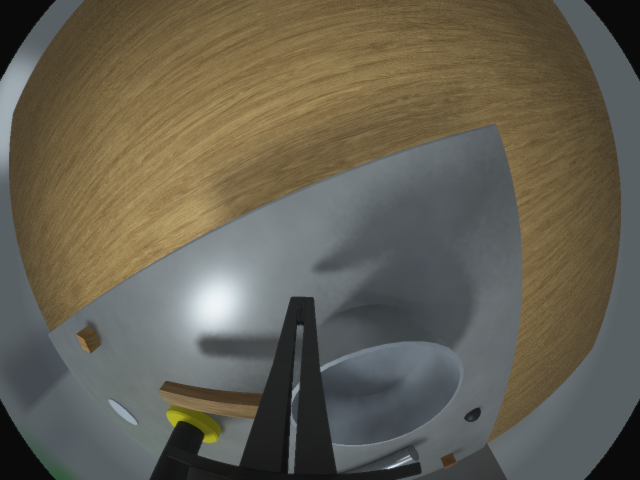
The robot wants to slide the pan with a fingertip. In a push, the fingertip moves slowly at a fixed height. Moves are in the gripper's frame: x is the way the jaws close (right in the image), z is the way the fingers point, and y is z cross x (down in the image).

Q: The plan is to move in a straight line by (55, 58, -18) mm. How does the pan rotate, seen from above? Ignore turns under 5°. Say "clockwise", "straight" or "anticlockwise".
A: clockwise

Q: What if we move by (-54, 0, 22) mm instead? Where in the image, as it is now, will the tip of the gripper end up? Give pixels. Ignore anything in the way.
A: (238, 276)
